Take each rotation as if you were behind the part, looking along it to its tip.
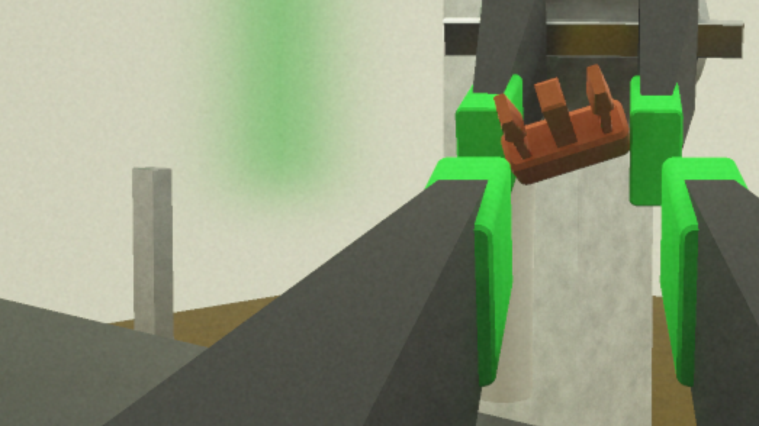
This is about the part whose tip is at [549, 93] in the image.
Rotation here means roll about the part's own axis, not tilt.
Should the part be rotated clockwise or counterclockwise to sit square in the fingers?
counterclockwise
